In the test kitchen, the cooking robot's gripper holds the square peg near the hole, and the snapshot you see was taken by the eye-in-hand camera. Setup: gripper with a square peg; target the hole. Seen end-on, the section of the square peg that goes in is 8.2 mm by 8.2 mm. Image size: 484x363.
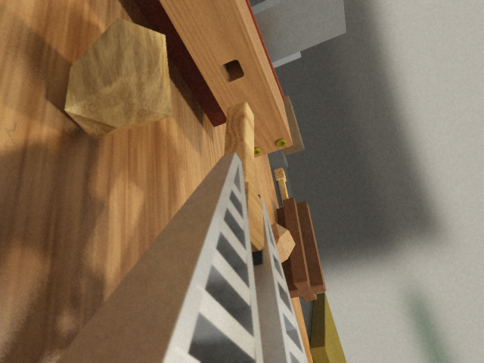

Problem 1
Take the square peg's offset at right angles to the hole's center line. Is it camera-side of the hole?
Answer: Yes.

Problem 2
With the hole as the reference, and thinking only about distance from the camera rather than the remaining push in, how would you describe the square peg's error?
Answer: Closer to the camera than the target

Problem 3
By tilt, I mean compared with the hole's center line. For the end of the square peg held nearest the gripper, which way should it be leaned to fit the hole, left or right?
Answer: right

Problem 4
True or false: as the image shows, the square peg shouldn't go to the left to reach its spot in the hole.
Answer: False

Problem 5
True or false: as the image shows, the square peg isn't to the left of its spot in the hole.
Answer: True

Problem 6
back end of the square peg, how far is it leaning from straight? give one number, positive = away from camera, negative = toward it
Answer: +4.1°

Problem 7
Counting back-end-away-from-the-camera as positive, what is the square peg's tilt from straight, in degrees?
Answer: 4.1 degrees
